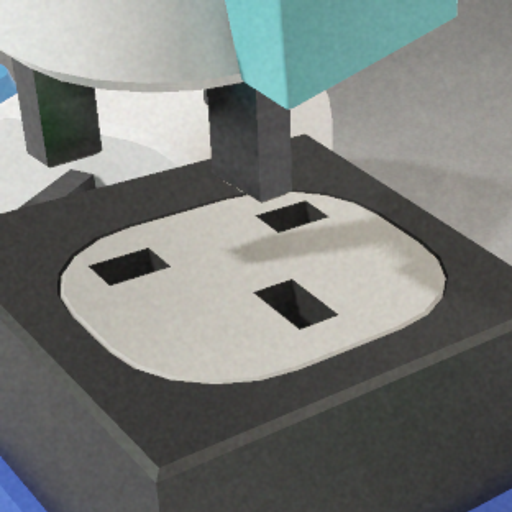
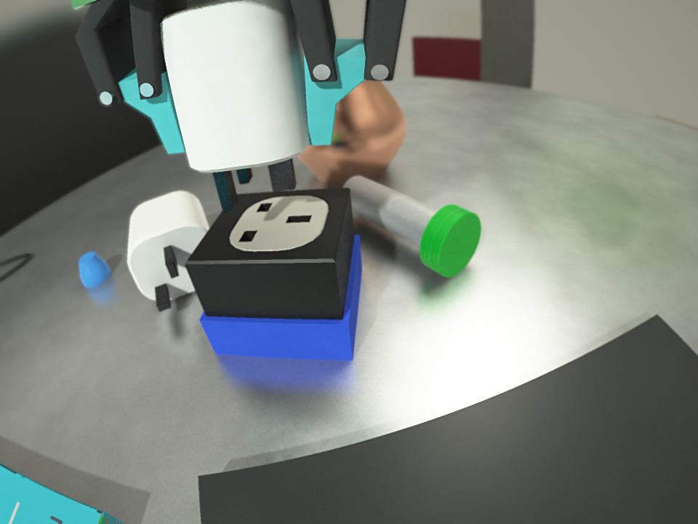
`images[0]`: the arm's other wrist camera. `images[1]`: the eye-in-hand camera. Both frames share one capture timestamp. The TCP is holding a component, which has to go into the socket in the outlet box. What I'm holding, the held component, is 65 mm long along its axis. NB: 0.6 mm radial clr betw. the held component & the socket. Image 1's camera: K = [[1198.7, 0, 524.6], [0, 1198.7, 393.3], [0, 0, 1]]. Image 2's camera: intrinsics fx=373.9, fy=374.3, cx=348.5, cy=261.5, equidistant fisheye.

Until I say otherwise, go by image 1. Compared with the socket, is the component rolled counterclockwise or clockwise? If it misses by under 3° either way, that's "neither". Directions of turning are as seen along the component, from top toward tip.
Counterclockwise

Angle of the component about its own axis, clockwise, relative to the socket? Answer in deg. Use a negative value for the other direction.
-5

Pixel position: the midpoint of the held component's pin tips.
(208, 160)

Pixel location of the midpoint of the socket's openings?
(258, 274)

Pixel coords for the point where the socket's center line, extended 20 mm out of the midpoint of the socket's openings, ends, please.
(251, 111)

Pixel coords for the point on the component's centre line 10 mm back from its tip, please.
(202, 70)

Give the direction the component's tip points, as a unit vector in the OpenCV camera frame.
[-0.09, 0.80, 0.59]

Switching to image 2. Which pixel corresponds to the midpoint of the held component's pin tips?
(264, 190)

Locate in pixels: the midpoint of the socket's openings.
(279, 219)

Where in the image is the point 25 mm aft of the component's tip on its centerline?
(251, 123)

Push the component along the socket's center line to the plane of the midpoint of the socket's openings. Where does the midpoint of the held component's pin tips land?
(271, 225)

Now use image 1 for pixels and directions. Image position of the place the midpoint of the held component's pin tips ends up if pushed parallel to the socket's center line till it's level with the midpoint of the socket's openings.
(215, 277)

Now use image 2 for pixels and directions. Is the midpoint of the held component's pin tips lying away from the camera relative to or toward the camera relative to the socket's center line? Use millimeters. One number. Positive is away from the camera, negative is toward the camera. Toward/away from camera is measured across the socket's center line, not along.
-3

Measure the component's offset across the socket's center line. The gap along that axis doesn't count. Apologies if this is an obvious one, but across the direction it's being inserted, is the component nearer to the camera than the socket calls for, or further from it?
nearer
